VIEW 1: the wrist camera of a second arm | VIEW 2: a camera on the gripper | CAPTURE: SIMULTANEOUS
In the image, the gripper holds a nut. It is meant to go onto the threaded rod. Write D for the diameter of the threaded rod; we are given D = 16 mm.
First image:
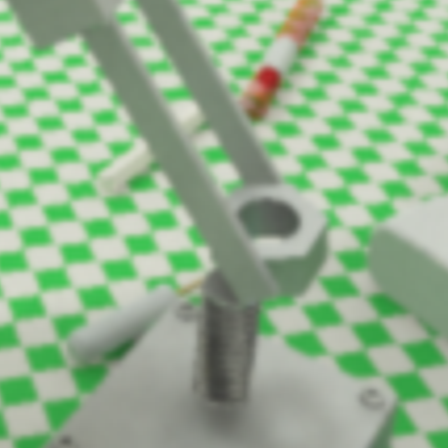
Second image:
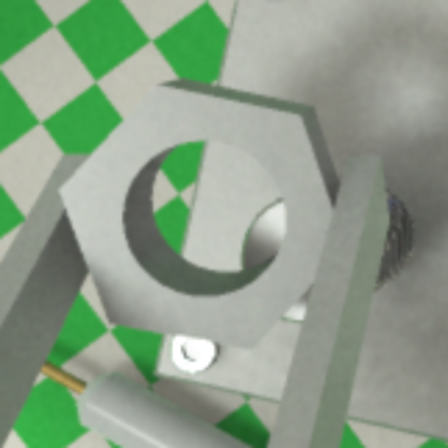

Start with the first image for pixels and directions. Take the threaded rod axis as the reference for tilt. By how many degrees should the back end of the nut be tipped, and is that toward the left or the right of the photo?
6°, toward the right.
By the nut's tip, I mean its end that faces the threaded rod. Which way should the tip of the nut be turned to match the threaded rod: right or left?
Left
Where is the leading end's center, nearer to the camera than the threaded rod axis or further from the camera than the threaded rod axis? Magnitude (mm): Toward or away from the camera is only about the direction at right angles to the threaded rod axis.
7 mm further
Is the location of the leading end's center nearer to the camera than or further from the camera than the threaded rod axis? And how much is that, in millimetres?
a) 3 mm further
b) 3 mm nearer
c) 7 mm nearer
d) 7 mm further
d
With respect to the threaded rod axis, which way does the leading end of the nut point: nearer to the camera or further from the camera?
Further
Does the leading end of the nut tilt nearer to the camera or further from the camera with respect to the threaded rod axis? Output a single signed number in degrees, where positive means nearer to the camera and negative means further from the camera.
-7
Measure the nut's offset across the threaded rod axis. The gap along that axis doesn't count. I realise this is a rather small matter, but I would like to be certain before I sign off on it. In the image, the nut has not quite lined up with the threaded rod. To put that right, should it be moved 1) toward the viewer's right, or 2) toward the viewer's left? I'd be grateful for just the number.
2
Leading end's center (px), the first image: (268, 260)
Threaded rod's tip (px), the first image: (232, 284)
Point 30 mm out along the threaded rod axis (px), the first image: (243, 184)
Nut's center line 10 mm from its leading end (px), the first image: (268, 230)
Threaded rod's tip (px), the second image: (304, 259)
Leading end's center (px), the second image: (226, 200)
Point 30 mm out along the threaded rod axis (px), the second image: (226, 292)
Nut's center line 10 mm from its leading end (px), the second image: (211, 214)
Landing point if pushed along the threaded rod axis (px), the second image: (237, 198)
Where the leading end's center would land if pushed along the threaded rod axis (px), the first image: (267, 273)
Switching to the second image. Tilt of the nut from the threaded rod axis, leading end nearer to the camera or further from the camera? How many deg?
6 degrees further
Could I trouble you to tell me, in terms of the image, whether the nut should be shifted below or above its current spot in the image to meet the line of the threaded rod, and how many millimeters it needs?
Below, 9 mm
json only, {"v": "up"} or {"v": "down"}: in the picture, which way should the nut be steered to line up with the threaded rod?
{"v": "down"}
